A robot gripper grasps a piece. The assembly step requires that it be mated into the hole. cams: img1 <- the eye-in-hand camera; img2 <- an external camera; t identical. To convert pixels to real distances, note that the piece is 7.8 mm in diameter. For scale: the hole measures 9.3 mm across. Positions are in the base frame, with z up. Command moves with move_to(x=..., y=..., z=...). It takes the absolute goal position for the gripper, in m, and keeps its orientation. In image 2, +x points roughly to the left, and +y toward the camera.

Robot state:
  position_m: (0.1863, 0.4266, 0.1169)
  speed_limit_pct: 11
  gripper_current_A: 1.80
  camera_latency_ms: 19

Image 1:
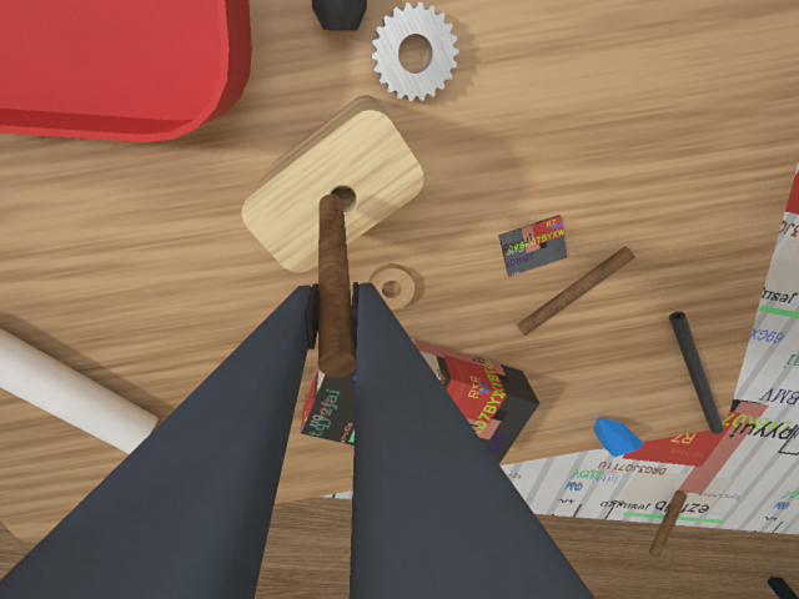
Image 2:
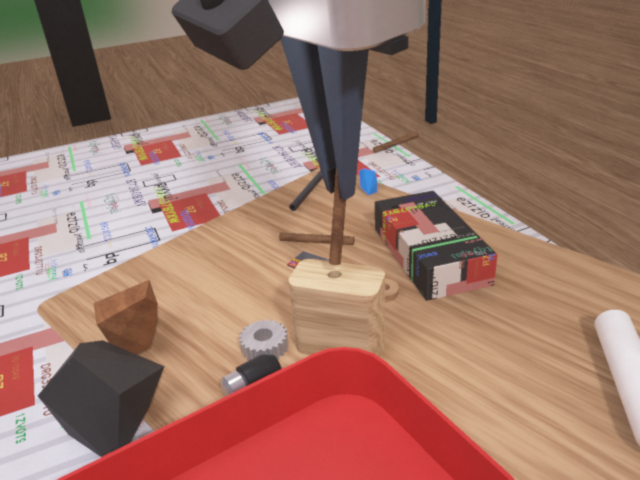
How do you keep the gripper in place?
move_to(x=0.1863, y=0.4266, z=0.1169)
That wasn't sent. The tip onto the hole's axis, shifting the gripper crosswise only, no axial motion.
move_to(x=0.1878, y=0.4231, z=0.1169)
